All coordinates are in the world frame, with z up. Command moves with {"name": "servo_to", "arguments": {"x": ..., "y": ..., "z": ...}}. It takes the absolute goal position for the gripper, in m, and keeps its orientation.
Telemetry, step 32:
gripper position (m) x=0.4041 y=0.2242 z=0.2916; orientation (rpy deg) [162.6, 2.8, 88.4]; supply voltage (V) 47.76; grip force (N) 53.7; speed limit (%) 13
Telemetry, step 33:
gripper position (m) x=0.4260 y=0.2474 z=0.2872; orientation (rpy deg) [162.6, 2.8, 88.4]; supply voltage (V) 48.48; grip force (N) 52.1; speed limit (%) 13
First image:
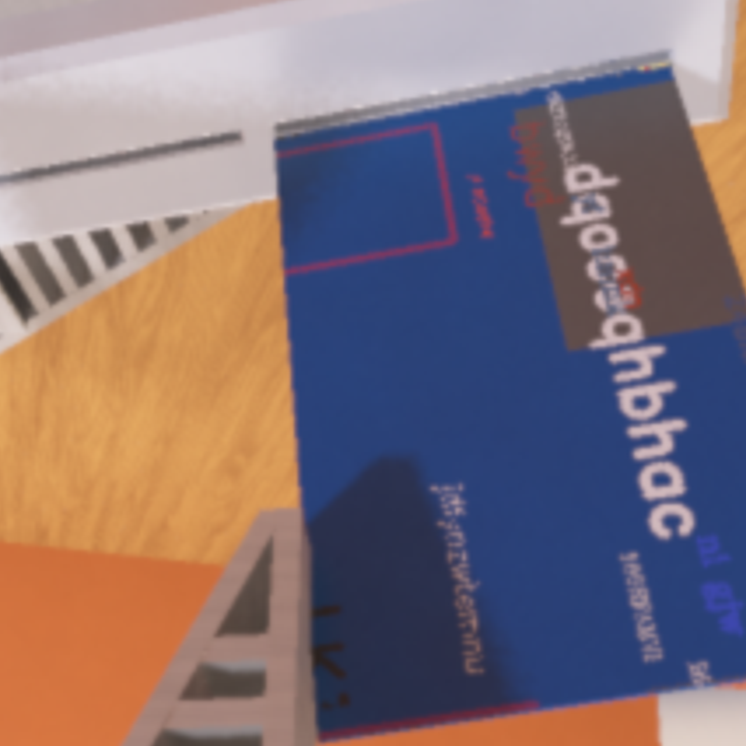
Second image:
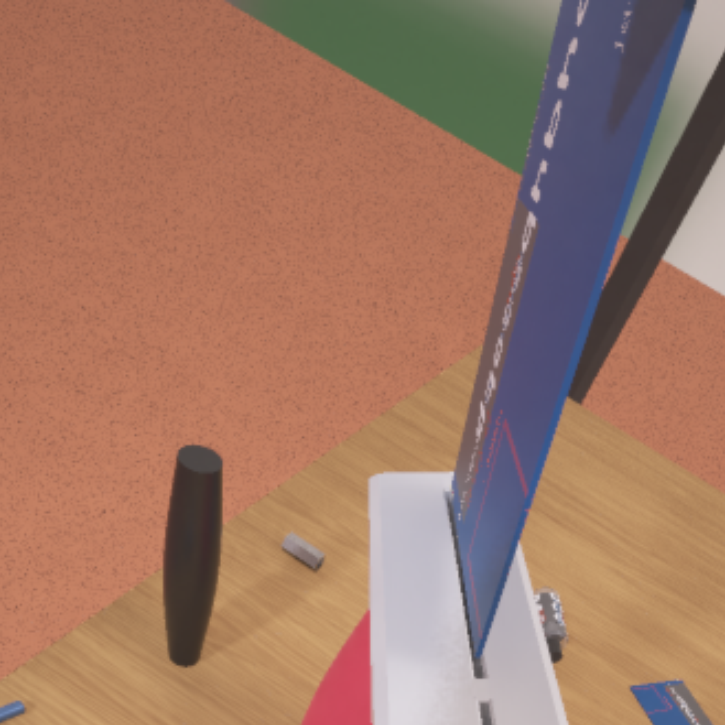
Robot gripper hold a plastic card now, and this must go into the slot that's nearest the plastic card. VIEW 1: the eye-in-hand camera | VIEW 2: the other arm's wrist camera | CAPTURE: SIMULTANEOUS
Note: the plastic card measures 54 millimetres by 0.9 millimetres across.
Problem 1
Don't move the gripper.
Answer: {"name": "servo_to", "arguments": {"x": 0.4260, "y": 0.2474, "z": 0.2872}}
